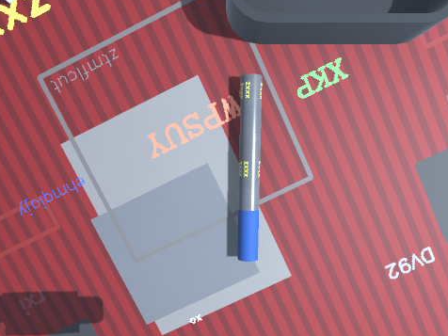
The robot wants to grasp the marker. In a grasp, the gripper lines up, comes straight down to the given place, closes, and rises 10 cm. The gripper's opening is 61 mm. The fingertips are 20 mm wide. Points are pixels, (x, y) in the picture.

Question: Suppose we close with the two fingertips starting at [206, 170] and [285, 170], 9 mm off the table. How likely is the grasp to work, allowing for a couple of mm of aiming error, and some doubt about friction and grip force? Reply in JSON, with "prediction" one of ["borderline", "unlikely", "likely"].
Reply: {"prediction": "borderline"}
